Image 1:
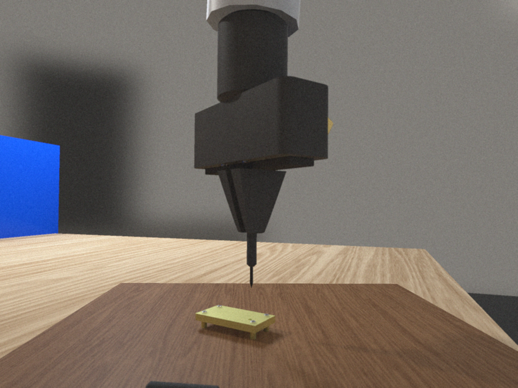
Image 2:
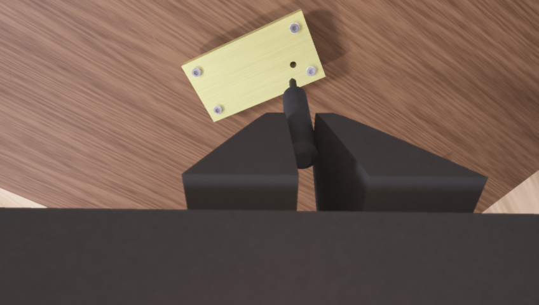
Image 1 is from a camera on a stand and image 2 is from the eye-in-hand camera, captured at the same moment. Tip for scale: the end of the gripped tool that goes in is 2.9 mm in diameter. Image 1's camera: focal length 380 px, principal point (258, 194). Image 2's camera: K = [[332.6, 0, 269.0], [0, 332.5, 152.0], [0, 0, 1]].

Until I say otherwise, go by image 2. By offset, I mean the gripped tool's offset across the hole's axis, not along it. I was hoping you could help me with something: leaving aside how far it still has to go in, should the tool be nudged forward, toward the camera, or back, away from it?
back

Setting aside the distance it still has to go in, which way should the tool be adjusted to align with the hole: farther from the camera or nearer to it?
Farther

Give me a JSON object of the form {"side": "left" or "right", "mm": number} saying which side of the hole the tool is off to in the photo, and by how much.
{"side": "left", "mm": 1.3}

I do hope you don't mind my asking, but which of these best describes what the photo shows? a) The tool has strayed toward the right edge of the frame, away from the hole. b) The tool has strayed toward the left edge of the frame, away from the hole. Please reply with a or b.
b

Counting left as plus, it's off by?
1.3 mm
